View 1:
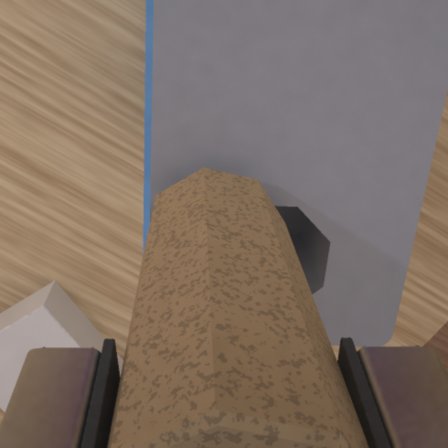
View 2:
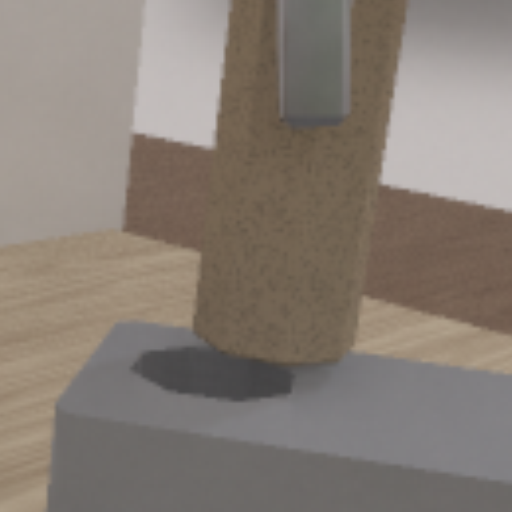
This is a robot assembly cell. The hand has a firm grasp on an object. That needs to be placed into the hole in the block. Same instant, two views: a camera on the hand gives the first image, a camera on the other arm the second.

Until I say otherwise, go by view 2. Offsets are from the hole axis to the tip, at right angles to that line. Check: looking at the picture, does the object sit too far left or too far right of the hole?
Too far right

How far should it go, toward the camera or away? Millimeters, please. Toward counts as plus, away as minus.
+10 mm
